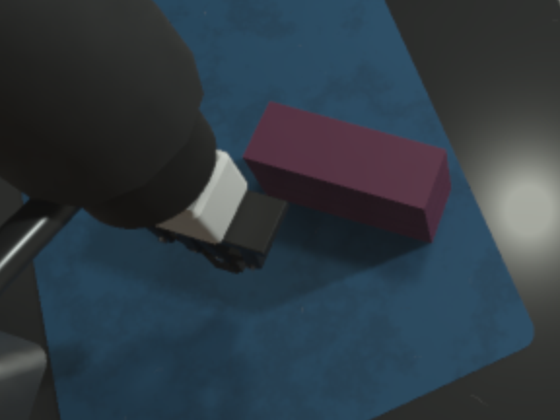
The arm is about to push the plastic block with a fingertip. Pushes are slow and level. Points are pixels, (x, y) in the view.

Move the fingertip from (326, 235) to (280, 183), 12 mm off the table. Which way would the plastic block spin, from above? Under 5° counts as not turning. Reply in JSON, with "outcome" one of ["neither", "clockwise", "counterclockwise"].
{"outcome": "clockwise"}
